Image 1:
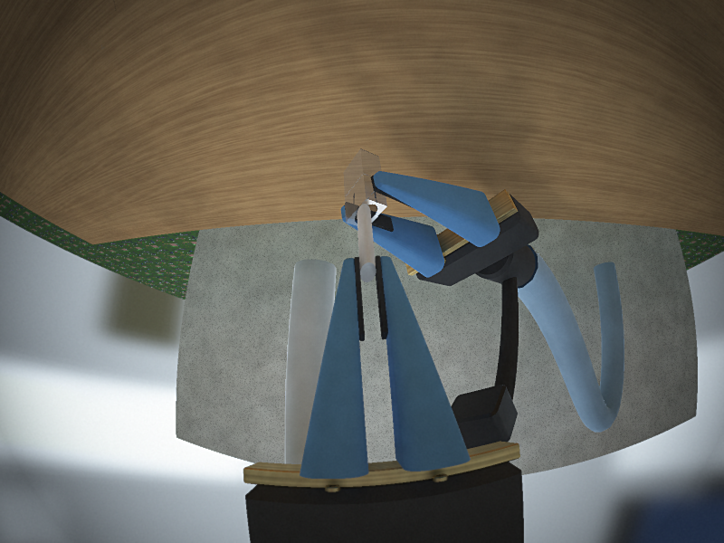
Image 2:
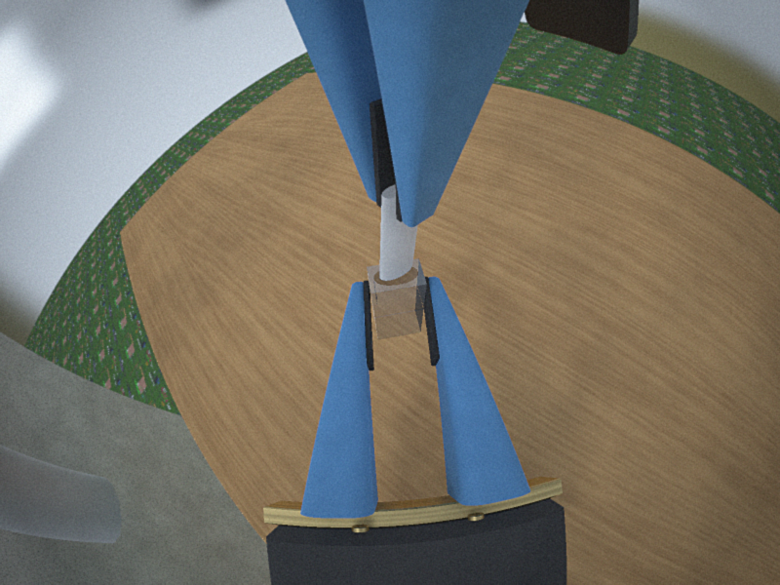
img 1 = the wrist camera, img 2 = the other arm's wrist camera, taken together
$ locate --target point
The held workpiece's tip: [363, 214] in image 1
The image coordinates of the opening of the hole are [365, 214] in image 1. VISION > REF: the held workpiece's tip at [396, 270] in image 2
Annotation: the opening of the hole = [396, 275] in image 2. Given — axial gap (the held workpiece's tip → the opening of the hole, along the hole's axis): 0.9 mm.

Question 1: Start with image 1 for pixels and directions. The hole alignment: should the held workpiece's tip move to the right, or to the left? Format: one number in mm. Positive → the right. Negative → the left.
1
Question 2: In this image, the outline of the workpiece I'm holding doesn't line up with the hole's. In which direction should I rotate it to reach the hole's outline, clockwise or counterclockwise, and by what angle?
Clockwise, 28°.
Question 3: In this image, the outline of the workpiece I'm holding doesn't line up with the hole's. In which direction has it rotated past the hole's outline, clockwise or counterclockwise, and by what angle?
Counterclockwise, 28°.
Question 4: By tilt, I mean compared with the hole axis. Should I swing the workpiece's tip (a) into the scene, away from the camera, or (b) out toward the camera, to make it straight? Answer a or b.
b
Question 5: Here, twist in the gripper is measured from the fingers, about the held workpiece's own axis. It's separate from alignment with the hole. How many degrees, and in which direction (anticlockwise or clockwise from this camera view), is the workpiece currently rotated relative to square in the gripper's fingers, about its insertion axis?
3°, clockwise
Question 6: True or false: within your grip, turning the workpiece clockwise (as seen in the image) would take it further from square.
True
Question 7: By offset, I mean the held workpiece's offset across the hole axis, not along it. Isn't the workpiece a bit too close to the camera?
Yes
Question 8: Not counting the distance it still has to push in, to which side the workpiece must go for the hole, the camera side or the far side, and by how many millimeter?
To the far side, 1 mm.
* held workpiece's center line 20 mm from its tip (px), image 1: [366, 246]
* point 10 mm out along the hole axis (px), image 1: [367, 230]
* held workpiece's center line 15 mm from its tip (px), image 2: [399, 238]
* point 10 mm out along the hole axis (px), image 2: [395, 257]
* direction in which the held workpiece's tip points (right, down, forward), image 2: [-0.04, 0.62, 0.78]
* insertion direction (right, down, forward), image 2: [0.03, 0.55, 0.83]
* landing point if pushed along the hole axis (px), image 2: [396, 271]
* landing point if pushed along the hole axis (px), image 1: [363, 213]
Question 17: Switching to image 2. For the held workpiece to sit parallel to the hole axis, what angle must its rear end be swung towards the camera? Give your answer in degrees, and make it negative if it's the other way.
5
